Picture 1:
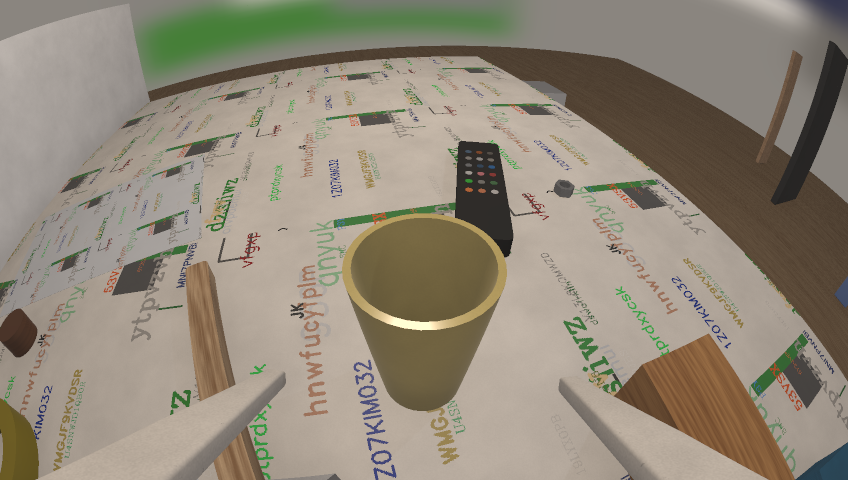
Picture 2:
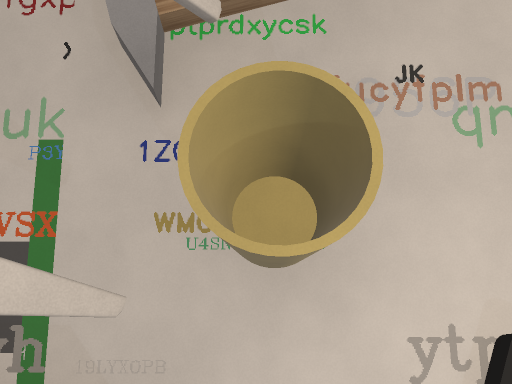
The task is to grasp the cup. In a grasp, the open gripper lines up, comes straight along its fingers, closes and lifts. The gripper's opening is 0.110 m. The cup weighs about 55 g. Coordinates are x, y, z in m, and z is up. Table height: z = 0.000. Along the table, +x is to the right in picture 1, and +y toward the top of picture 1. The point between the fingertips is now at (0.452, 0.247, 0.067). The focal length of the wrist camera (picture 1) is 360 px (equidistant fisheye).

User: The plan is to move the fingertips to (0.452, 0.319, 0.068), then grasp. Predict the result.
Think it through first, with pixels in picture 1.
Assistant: Open fingertips: (318, 254) and (527, 258)
Their height above the table: 0.068 m
Way in: clear.
The fingers overlap it by 0.046 m from their tips.
Width at the pads: 0.065 m
Once gripped, the pads press on it head-on.
Weight: about 55 g
Center of mass: (423, 333)
The pads can hold that.
Answer: It's held firmly, and lifts cleanly.

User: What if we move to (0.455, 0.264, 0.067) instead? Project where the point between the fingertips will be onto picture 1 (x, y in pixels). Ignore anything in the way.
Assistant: (429, 351)

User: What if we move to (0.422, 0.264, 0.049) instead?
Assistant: (354, 369)

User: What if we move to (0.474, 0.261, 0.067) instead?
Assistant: (475, 356)
